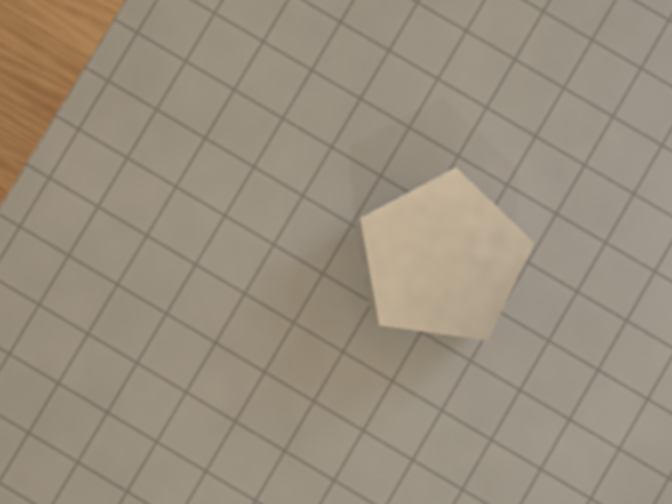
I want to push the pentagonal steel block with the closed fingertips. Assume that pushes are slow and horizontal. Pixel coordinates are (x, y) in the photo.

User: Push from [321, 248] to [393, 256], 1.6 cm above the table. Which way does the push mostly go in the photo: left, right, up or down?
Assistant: right

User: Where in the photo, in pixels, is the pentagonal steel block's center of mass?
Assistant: [437, 260]

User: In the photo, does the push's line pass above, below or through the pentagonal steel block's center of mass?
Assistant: Through it

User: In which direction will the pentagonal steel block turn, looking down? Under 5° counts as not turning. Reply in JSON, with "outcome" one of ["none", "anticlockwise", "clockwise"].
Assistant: {"outcome": "none"}
